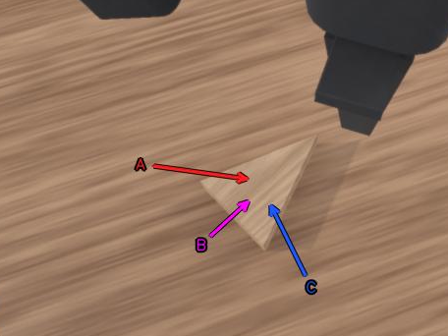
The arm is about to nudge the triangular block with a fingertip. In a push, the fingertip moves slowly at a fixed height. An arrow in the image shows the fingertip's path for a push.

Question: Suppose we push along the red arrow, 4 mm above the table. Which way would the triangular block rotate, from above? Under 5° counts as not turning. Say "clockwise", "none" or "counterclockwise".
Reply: counterclockwise
